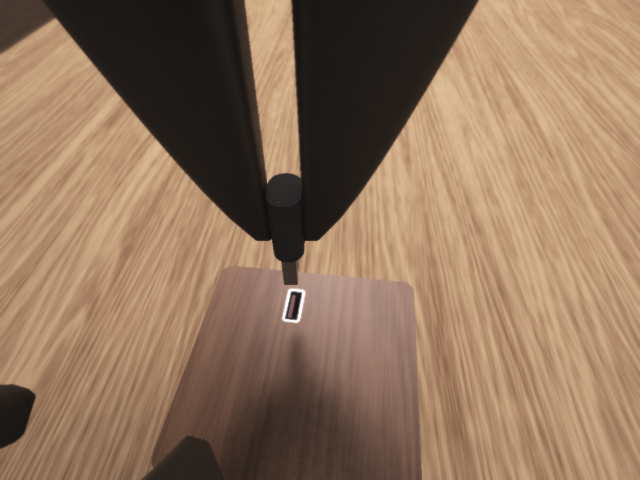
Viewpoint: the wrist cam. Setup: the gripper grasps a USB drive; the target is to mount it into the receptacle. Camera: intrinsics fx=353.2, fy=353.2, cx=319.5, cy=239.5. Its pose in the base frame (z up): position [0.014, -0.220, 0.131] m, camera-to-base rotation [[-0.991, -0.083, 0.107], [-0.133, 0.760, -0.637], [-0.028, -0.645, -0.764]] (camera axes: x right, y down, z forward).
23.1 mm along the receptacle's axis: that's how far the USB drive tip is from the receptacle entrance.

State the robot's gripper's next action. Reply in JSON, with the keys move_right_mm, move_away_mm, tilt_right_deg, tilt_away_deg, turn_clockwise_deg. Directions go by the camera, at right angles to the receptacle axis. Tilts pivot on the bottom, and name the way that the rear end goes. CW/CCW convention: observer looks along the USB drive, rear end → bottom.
{"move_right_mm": -1.2, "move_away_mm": 0.6, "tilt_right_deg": -2, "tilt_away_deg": -3, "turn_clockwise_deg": 8}
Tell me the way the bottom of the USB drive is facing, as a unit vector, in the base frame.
[0.02, 0.06, -1.00]
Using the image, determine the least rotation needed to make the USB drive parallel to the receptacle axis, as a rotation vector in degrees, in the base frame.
[-3, 1, 0]
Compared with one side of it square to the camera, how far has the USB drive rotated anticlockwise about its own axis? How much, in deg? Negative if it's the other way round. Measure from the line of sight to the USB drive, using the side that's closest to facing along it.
-7
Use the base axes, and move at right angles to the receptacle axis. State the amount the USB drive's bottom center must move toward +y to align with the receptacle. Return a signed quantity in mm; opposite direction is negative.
-0.2
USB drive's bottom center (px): [291, 270]
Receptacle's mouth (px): [293, 305]
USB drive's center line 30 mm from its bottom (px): [285, 200]
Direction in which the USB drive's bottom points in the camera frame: [0.00, 0.69, 0.73]
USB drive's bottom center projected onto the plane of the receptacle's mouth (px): [297, 306]
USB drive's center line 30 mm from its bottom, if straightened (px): [281, 204]
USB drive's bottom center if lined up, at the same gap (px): [288, 269]
